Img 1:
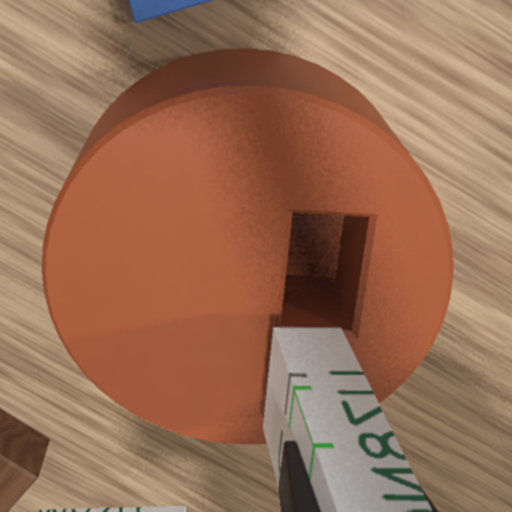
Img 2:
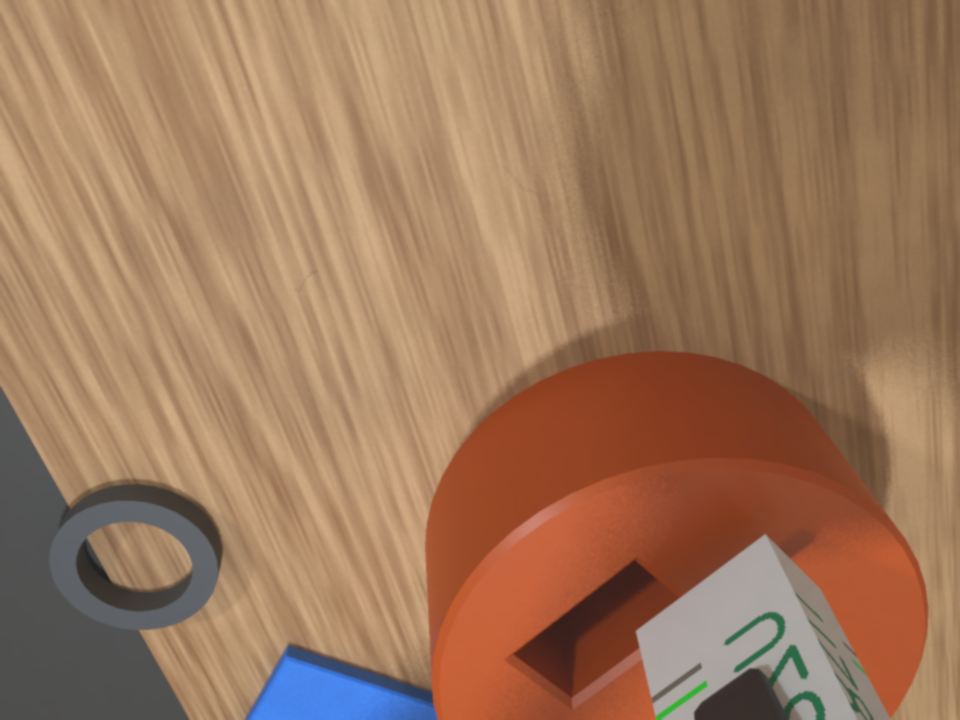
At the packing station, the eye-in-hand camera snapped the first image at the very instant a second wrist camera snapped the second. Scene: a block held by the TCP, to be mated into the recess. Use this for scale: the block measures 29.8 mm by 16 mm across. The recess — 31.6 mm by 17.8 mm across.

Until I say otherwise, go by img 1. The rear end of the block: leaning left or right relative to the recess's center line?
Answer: Right

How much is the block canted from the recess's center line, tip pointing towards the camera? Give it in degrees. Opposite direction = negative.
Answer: 2.0

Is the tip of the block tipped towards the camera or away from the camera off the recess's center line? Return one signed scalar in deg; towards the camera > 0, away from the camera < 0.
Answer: 2.0

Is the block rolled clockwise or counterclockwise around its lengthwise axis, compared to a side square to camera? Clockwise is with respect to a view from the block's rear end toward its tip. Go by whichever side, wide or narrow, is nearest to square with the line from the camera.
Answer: Clockwise

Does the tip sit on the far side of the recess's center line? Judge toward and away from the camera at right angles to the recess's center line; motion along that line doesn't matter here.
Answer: Yes

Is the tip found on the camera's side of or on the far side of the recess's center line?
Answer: Far side

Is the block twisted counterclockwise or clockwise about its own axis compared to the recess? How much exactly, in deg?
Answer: 0.0°
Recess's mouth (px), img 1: (323, 276)
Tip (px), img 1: (300, 379)
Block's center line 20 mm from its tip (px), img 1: (321, 436)
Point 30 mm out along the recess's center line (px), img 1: (343, 346)
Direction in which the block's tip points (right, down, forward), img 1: [0.00, -0.38, 0.92]
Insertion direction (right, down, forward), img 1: [0.12, -0.38, 0.92]
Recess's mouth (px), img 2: (603, 636)
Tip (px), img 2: (727, 609)
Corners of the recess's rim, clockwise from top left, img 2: (513, 659), (636, 564), (694, 613), (573, 703)
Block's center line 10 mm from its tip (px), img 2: (740, 645)
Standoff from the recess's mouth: 9 mm
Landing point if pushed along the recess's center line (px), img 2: (712, 576)
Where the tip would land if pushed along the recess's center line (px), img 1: (296, 357)

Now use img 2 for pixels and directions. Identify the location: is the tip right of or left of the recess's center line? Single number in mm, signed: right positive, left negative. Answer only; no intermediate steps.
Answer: 23
